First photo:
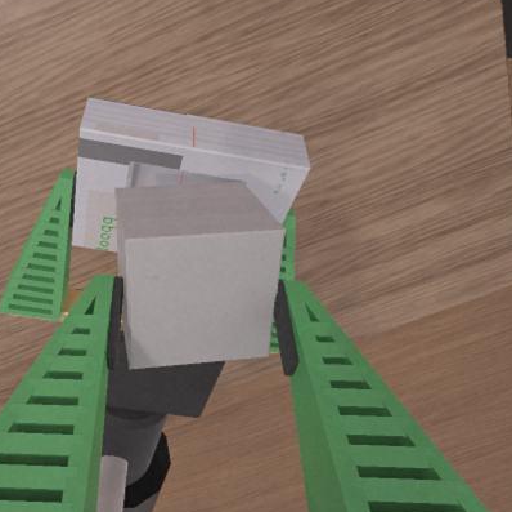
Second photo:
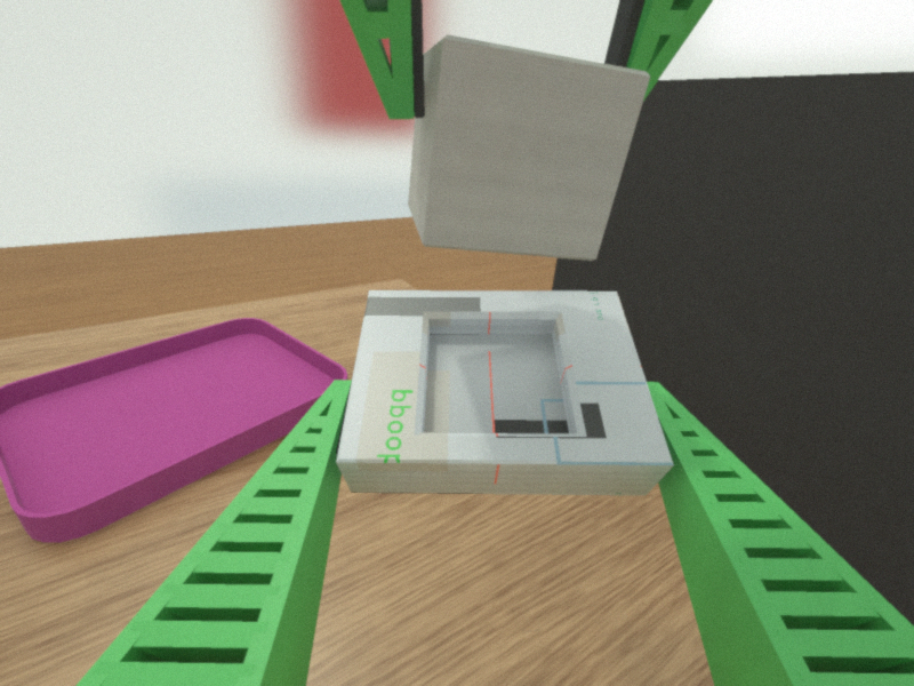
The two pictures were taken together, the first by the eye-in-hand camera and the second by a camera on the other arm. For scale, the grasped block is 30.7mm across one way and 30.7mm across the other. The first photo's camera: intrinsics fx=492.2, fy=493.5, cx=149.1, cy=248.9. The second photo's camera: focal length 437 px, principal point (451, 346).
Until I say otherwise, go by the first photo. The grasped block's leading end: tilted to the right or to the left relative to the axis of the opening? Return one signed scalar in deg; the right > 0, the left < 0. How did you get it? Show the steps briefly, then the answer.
Leading end at (178, 241)
20 mm back along its center line: (194, 282)
If it were straight, that would be at (175, 307)
The difference has a component of 17.9 px to the right
At about 4.55 px/mm, that's 17.9 / 4.55 = 3.9 mm
Its rear end leans asin(3.9 / 20) = 11° that way, so its leading end points to the left
So: -11
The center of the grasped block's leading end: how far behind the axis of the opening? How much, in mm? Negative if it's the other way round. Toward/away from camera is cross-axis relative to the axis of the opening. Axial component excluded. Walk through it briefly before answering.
The first photo: leading end at (178, 241), opening at (177, 214)
The second photo: leading end at (490, 231), opening at (495, 367)
Let g be the gap along the axis, d the offset away from the first photo's camera, and s the offset to the right in the first photo
s ≈ 0.5 mm
In the first photo it looks 7.0 mm out along the axis: 0.69 g + 0.72 d = 7.0
In the second photo it looks 26.6 mm out along the axis: 0.6 g - 0.76 d + 0.25 s = 26.6
Solving: g = 25.5 mm, d = -14.7 mm
So: -14.7
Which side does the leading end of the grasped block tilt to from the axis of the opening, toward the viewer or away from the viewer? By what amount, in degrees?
21 degrees away
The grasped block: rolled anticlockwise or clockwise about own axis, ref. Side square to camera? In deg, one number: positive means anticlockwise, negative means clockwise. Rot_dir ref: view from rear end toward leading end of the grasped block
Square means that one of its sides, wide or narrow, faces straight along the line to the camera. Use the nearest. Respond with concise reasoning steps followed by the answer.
Across its leading end, its midline runs from (119, 245) to (235, 238)
Square to the camera, that would run from (124, 264) to (232, 219)
So it's rolled about 21° clockwise
So: -21
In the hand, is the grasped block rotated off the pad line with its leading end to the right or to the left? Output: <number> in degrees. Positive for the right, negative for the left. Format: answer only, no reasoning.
-9
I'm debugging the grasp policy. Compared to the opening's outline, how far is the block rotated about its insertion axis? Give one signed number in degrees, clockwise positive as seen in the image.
-9°
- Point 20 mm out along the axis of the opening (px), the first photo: (175, 263)
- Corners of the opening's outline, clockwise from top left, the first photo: (133, 165), (242, 184), (213, 255), (120, 240)
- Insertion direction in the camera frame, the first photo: [0.07, -0.74, 0.67]
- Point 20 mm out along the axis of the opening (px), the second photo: (503, 303)
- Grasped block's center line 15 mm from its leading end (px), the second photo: (504, 149)
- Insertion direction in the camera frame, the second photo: [0.01, 0.63, 0.77]
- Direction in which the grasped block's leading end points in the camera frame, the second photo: [-0.13, 0.87, 0.47]
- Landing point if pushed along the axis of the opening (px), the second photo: (484, 318)
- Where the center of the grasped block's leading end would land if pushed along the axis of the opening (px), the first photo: (180, 176)
